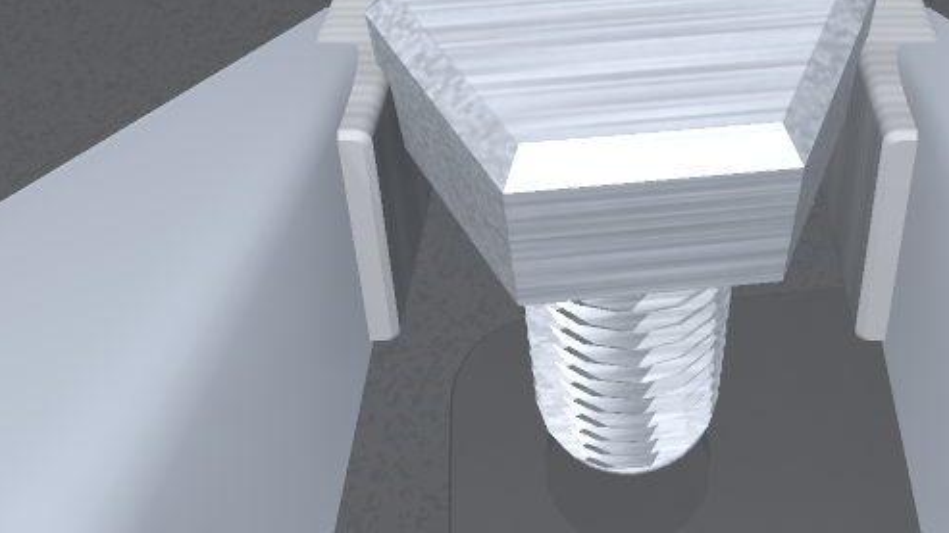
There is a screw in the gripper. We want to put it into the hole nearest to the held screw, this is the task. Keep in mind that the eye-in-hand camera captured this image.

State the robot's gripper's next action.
It's lined up and straight, so push it straight in.
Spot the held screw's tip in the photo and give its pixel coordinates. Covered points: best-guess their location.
(627, 385)
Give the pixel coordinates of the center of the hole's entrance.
(627, 458)
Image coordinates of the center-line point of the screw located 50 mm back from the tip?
(627, 92)
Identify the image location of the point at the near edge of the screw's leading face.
(627, 470)
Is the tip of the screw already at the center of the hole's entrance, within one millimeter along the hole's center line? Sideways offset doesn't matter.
No
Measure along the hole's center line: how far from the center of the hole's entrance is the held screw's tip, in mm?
20 mm
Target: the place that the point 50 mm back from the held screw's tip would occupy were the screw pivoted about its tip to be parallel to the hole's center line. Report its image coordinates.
(627, 92)
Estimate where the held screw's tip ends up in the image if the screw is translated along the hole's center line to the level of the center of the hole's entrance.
(627, 458)
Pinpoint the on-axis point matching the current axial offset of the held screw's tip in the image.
(627, 384)
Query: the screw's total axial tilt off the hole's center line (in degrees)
0 degrees
